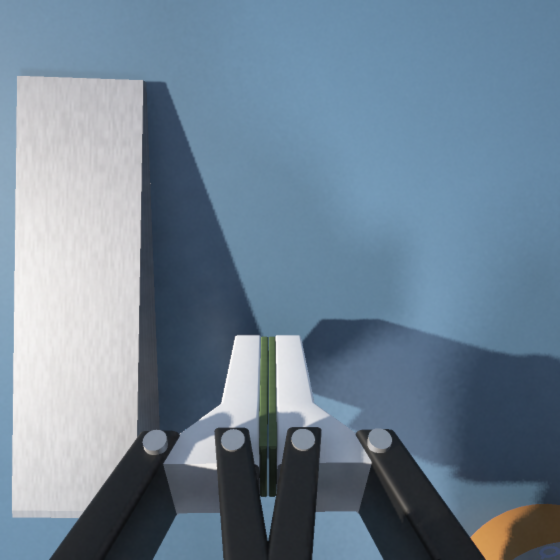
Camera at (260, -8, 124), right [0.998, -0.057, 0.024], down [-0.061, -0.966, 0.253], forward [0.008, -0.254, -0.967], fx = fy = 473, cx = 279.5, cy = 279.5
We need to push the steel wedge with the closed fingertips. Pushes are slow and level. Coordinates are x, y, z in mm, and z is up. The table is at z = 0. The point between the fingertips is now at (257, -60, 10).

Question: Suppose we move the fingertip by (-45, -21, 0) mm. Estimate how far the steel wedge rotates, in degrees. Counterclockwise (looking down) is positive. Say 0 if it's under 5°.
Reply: -34

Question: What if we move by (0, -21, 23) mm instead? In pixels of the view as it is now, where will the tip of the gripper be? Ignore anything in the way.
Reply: (273, 489)
